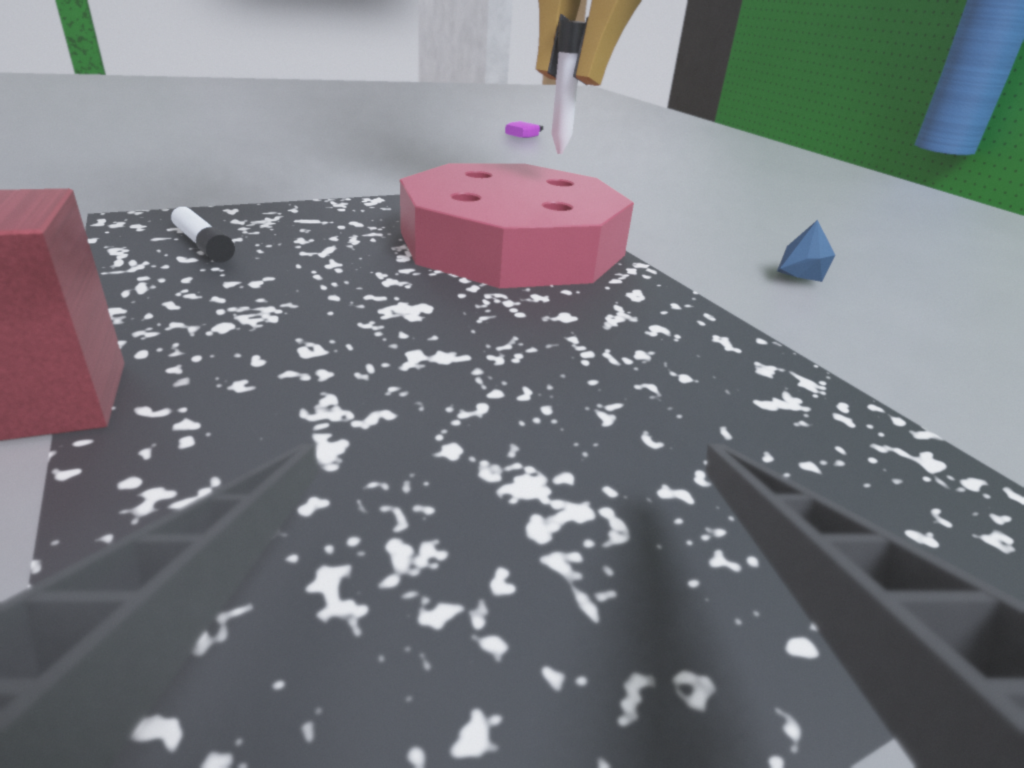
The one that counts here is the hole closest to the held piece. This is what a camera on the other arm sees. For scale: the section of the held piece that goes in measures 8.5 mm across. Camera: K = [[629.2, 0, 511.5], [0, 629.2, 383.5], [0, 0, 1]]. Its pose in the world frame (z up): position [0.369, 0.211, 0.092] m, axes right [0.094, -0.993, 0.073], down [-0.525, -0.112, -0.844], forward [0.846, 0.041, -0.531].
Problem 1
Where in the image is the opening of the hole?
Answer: [560, 182]
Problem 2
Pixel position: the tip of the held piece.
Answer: [559, 153]
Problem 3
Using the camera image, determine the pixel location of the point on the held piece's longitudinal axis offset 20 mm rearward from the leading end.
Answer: [564, 101]
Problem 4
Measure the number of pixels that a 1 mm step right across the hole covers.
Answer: 2.3
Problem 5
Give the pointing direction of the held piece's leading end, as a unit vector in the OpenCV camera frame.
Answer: [-0.06, 0.84, 0.55]
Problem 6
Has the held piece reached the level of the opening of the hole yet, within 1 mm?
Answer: no
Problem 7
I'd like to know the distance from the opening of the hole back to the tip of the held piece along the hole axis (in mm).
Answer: 13
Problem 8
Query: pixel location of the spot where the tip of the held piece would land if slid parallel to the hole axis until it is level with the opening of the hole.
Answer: [556, 184]
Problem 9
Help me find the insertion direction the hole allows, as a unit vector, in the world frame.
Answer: [0.00, 0.00, -1.00]
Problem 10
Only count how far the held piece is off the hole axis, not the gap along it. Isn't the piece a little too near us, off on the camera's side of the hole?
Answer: Yes
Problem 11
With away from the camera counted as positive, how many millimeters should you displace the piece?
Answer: 4 mm
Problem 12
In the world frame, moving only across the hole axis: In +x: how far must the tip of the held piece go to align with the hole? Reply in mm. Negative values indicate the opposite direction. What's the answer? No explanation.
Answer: 4
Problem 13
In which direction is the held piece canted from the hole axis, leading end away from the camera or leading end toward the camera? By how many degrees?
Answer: 1 degree away
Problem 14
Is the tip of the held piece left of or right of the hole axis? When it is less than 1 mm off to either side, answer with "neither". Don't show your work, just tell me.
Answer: left
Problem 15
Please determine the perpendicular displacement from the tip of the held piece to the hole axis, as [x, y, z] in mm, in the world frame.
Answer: [3.7, -1.6, 0.0]
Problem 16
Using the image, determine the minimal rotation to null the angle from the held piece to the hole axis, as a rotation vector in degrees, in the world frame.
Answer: [0, 1, 0]
